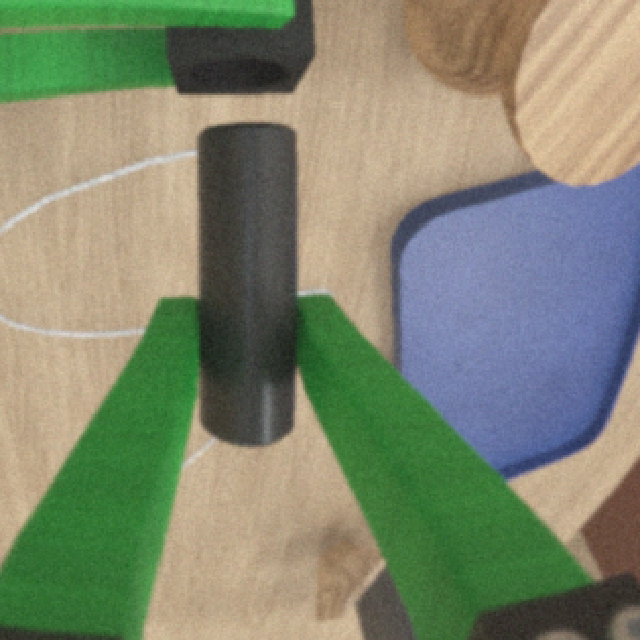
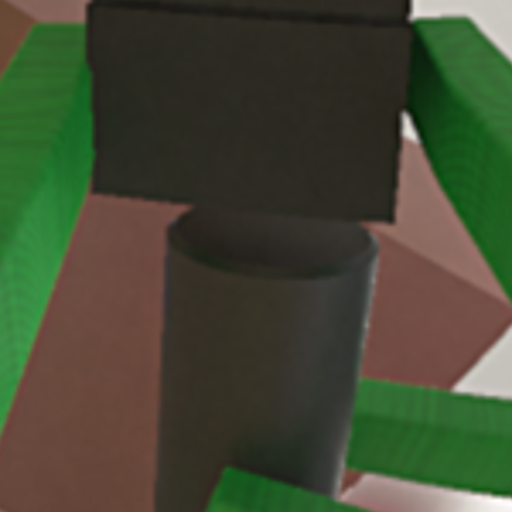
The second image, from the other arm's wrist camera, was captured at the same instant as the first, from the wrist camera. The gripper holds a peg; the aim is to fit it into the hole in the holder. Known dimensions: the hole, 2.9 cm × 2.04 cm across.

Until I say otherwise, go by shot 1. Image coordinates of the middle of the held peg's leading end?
(246, 129)
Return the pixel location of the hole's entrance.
(237, 77)
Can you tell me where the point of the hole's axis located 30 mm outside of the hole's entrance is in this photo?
(240, 223)
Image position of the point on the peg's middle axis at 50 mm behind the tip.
(246, 374)
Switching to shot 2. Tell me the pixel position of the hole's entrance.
(258, 160)
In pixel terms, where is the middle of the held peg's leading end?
(273, 231)
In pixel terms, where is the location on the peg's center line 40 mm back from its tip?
(250, 451)
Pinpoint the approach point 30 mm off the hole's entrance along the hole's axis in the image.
(251, 349)
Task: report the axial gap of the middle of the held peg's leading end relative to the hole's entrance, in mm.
11 mm
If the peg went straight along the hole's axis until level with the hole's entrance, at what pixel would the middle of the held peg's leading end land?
(276, 156)
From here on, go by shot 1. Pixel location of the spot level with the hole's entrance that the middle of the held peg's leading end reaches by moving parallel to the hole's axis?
(245, 75)
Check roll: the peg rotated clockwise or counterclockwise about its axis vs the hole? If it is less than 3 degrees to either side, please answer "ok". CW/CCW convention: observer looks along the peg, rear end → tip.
clockwise
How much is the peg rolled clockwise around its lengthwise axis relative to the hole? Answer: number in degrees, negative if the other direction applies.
5
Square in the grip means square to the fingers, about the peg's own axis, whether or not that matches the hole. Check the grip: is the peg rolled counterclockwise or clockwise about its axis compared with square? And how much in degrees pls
clockwise, 5 degrees
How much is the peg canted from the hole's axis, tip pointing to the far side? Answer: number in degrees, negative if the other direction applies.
-2
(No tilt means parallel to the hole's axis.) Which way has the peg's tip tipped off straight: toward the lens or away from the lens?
Toward the lens, by 2°.
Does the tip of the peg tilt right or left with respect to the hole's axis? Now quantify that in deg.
0 degrees
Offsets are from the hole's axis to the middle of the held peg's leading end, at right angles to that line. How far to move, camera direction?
2 mm away from the camera.
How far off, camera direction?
2 mm too close to the camera.
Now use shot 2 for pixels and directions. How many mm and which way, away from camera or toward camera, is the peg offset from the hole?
1 mm away from the camera.
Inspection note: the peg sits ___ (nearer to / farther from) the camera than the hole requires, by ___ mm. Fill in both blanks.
Farther from, 1 mm
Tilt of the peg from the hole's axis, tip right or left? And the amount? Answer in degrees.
right, 2 degrees
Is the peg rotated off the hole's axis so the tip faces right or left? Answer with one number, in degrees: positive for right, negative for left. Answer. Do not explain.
2
